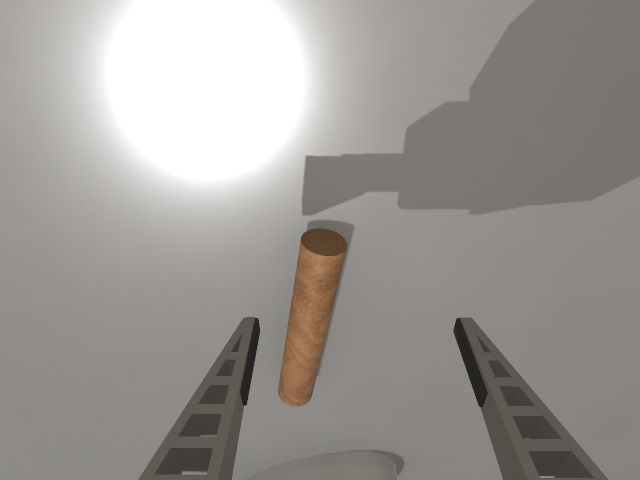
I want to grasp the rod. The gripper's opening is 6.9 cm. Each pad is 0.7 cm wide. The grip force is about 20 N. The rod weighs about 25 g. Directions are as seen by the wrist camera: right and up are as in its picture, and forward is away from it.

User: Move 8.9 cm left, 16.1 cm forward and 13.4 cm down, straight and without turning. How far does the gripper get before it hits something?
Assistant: All the way

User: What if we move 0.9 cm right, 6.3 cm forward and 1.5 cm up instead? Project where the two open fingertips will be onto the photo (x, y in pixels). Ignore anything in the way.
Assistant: (296, 270) and (431, 269)

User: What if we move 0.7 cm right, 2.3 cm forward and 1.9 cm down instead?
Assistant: (285, 357) and (453, 357)

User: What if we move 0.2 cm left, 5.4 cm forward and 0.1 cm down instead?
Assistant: (271, 302) and (412, 302)
